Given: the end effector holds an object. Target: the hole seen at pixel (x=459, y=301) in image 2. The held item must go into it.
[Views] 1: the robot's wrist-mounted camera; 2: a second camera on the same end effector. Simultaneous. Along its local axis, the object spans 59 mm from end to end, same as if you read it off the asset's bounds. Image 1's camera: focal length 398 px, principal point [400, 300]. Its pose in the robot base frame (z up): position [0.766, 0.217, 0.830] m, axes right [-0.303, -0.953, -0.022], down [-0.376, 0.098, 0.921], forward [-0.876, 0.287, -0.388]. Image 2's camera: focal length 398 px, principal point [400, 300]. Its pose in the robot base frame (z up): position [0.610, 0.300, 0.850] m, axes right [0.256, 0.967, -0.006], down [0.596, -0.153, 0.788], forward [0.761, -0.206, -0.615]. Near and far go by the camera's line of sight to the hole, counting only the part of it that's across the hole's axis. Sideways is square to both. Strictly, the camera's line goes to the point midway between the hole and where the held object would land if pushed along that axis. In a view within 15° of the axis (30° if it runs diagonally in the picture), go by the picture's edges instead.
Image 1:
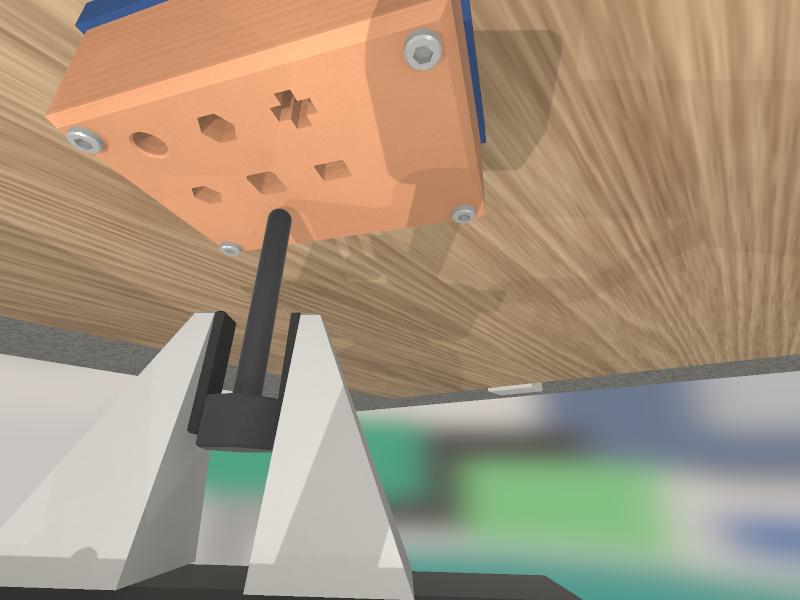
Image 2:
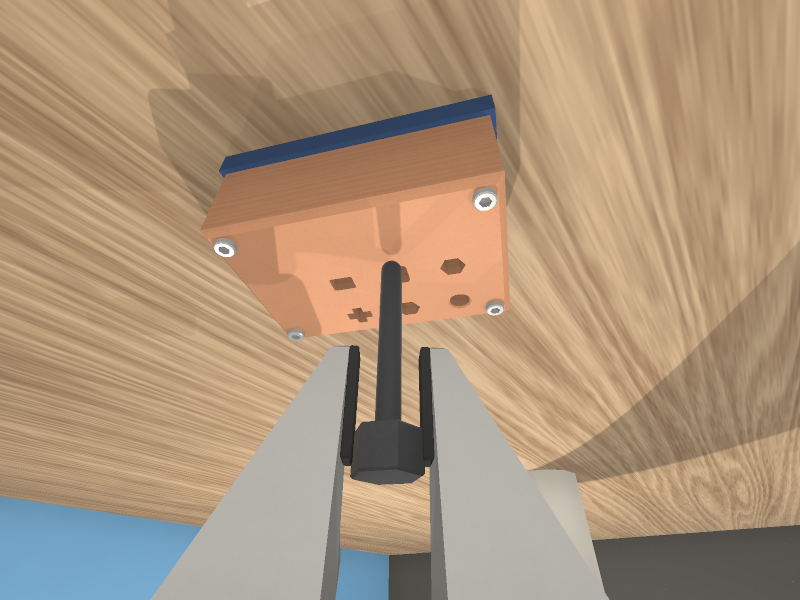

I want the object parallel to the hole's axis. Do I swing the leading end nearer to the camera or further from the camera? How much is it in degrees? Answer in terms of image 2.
2 deg further
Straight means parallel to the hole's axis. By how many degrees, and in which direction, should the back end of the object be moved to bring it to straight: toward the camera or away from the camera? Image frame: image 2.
2°, toward the camera
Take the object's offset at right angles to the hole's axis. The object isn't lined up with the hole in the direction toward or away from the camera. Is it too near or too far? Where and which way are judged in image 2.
Too near
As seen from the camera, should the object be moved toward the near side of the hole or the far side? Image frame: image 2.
far
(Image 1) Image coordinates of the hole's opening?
[149, 145]
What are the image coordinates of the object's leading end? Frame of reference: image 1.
[281, 211]
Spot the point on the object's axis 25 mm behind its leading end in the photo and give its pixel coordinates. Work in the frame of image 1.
[265, 296]
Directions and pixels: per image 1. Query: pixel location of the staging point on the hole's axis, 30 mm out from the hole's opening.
[107, 267]
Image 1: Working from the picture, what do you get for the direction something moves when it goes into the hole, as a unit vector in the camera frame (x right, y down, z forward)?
[0.02, -0.92, 0.39]
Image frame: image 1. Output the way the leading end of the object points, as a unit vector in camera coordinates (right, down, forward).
[0.02, -0.91, 0.42]
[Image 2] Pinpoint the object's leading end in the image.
[391, 263]
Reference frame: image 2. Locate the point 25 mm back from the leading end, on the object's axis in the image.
[390, 336]
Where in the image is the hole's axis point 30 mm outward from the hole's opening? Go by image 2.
[468, 381]
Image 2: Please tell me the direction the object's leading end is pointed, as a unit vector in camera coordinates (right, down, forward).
[0.01, -0.81, 0.58]
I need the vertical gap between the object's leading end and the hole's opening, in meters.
0.002
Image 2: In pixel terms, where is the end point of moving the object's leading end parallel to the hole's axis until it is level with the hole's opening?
[391, 257]
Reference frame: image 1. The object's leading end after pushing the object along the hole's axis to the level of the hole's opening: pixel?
[282, 203]
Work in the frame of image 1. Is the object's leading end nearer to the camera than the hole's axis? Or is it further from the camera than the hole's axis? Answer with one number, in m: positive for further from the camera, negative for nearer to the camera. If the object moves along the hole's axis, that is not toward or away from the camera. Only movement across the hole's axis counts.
0.006
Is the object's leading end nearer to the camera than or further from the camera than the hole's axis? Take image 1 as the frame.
further
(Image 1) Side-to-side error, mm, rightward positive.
31 mm
